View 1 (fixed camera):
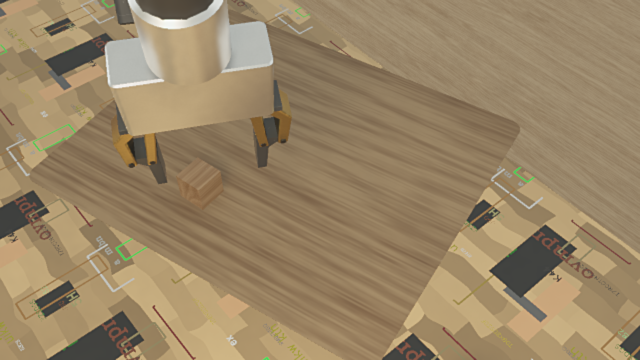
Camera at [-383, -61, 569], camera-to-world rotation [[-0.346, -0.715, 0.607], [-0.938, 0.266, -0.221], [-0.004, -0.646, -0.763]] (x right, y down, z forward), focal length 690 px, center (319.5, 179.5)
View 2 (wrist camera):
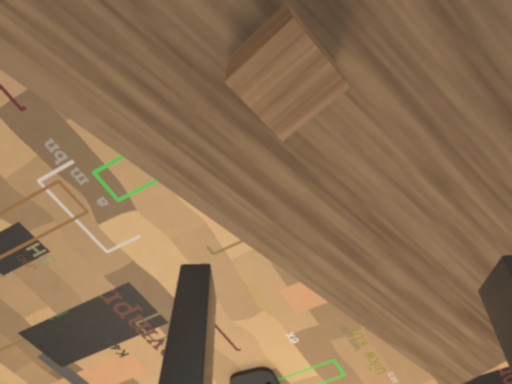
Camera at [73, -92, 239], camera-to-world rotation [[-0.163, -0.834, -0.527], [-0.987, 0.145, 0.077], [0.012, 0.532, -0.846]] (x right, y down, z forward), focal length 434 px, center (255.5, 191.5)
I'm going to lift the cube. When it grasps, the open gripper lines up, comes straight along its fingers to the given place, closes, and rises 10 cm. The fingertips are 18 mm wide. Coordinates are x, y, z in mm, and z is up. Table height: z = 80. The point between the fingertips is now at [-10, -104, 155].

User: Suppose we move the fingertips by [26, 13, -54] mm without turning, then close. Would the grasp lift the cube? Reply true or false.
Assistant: false

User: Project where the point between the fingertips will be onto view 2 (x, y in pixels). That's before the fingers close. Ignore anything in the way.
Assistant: [277, 116]

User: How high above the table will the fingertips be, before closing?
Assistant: 21 mm

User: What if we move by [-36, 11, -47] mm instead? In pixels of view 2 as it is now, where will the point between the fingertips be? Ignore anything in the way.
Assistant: [305, 264]

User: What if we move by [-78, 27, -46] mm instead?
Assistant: [278, 339]

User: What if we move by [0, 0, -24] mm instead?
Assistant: [335, 223]
